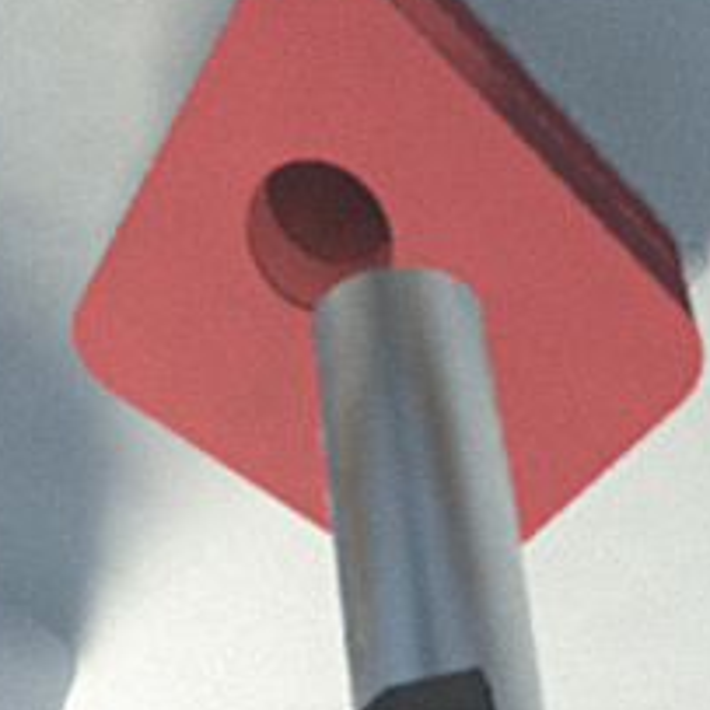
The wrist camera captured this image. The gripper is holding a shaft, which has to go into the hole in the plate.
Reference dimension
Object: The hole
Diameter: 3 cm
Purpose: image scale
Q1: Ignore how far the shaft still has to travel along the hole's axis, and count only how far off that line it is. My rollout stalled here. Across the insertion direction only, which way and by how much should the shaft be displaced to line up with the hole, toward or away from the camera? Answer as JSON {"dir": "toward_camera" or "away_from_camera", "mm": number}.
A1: {"dir": "away_from_camera", "mm": 14}

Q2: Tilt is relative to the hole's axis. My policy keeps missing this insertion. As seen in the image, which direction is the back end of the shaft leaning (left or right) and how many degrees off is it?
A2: Right, 16 degrees

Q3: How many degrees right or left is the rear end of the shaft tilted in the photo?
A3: 16° right.

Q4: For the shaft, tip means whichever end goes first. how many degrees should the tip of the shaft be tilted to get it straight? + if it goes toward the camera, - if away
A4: -23°

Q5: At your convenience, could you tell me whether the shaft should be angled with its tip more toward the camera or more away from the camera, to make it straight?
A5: Away

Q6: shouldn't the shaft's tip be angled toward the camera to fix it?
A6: no

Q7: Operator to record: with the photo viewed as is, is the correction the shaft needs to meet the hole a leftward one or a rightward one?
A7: Leftward

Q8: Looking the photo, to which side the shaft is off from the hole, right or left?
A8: Right

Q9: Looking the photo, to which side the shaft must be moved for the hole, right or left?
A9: Left
